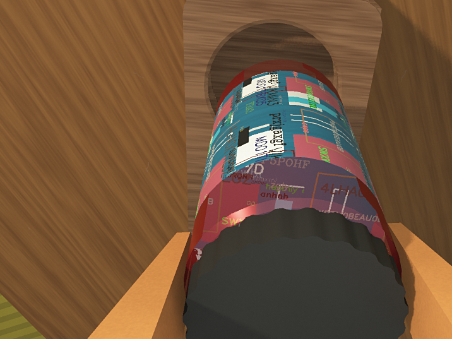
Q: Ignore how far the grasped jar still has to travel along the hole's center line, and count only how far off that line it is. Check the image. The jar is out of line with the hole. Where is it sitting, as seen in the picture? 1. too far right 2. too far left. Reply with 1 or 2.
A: 1
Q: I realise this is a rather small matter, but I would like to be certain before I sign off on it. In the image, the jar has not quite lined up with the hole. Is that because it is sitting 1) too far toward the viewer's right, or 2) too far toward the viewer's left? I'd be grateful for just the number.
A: 1
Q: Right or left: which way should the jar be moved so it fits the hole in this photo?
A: left
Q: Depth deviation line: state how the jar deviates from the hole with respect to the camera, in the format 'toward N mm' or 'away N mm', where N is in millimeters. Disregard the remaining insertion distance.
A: away 5 mm
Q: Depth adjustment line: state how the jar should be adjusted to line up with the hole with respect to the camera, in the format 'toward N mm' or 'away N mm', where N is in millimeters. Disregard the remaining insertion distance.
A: toward 5 mm
